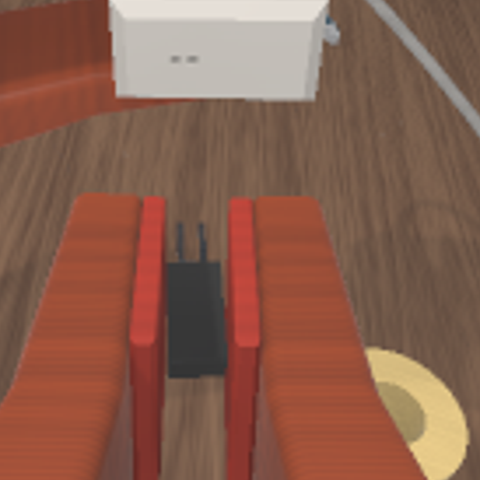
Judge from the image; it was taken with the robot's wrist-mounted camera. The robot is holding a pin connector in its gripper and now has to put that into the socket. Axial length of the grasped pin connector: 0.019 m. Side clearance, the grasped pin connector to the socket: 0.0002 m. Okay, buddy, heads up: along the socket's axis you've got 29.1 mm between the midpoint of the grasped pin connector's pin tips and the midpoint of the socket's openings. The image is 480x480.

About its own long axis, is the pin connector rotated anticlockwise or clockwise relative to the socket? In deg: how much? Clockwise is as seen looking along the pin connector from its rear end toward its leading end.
Hard to tell from this view: probably between 12° clockwise and 35° anticlockwise. A closer look or another angle would help.

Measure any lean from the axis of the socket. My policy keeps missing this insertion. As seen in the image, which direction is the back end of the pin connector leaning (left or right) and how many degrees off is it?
Right, 3 degrees

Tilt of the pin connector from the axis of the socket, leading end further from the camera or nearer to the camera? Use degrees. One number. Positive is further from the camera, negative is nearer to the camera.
0

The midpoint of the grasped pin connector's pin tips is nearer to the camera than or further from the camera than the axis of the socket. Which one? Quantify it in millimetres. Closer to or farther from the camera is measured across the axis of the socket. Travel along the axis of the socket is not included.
further, 0.1 mm

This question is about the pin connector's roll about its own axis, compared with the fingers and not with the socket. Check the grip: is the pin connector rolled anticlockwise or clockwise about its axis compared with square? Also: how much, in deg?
Hard to tell from this view: somewhere between 20° clockwise and 27° anticlockwise. A closer look or another angle would help.
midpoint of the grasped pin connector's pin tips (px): (190, 224)
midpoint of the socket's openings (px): (184, 60)
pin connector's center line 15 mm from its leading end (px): (196, 339)
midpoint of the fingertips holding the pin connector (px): (196, 276)
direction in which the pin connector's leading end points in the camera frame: [-0.05, -0.66, 0.75]
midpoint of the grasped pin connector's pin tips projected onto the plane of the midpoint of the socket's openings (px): (194, 60)
